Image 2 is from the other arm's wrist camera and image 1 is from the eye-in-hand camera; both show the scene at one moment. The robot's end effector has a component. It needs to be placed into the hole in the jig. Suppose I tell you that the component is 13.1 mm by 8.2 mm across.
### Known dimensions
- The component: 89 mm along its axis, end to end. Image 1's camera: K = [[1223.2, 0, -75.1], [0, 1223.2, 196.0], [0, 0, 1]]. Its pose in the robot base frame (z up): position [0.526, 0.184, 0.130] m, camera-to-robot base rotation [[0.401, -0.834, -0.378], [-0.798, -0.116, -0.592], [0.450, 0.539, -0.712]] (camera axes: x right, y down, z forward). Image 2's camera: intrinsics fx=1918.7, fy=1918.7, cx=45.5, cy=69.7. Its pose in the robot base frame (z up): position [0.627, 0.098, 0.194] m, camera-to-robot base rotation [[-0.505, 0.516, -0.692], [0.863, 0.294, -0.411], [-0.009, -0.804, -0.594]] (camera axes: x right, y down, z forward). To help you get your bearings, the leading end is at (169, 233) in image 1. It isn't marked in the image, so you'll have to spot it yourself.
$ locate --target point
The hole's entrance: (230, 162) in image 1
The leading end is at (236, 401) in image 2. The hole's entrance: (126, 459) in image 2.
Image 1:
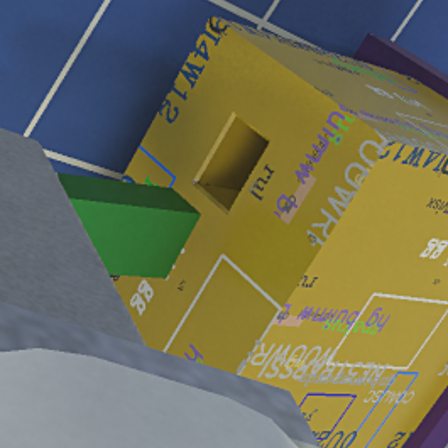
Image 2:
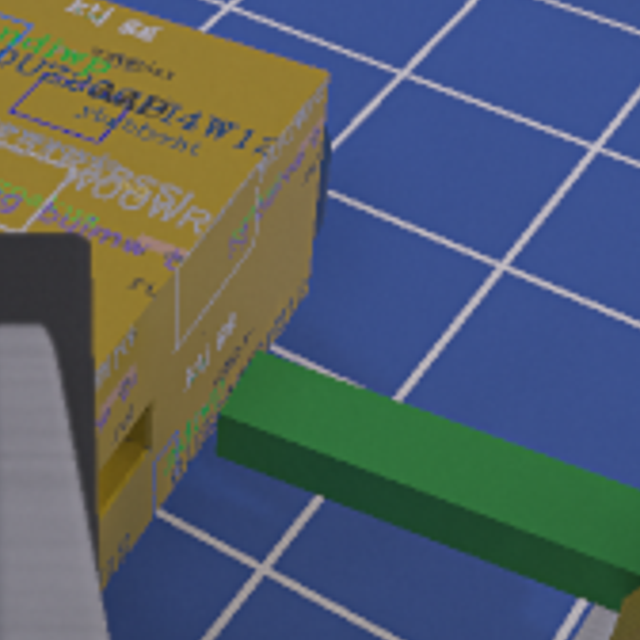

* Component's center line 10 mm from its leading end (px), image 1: (126, 228)
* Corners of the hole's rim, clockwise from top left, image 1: (233, 115), (267, 141), (226, 210), (194, 182)
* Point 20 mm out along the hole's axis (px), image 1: (150, 146)
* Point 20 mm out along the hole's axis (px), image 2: (263, 518)
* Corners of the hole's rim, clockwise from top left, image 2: (151, 402), (150, 448), (100, 517), (101, 471)
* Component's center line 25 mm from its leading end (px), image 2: (414, 469)
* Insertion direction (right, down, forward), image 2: [-0.86, -0.29, 0.41]
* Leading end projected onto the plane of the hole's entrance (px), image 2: (173, 376)
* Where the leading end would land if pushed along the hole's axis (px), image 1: (206, 238)
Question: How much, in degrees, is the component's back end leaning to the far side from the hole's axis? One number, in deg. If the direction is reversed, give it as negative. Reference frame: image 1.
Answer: 1
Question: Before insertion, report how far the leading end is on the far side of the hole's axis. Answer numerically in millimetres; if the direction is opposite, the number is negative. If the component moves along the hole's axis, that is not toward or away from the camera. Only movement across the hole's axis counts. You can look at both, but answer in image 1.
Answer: 2.1
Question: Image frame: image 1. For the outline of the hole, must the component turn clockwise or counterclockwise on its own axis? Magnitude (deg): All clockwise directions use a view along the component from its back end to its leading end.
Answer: 0°
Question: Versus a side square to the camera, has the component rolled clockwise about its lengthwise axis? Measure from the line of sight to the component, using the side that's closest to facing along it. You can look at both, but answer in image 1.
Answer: Yes
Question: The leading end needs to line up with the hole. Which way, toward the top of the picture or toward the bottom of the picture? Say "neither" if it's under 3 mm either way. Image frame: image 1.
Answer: Up
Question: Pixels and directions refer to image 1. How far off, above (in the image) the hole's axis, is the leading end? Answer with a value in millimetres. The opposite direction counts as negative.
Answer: -13.7
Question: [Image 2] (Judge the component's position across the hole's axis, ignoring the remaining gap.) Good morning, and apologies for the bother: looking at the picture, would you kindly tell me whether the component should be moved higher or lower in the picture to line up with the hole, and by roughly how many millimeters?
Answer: Lower, by 12.7 mm
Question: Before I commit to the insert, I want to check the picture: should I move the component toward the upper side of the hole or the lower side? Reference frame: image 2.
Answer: Move it toward the lower side in the picture.
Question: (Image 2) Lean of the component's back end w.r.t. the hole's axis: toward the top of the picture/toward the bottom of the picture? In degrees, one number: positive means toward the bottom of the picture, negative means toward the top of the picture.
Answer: -1
